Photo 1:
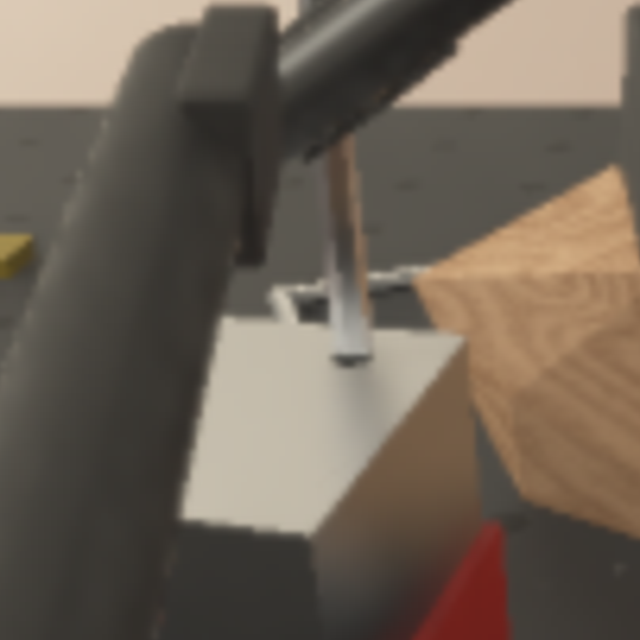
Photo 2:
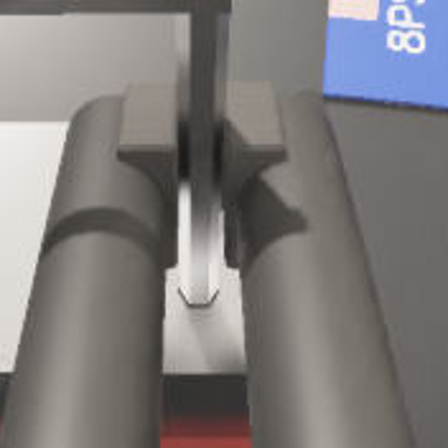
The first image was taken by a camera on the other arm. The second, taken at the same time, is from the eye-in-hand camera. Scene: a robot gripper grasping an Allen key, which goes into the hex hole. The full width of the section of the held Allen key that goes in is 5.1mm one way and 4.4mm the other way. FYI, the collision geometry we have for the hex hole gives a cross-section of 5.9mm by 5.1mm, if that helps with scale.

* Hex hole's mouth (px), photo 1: (352, 358)
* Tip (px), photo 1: (354, 350)
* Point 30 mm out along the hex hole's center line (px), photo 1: (328, 131)
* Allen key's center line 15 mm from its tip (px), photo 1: (342, 239)
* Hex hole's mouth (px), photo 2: (198, 291)
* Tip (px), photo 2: (198, 290)
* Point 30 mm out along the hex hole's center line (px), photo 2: (200, 184)
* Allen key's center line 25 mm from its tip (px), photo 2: (200, 203)
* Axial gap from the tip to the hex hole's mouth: 1.1 mm
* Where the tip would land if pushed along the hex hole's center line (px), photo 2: (198, 293)
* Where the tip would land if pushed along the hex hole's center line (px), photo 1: (354, 358)
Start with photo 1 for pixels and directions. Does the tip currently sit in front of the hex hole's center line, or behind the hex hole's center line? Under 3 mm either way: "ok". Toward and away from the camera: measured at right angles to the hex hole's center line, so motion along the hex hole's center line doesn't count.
ok
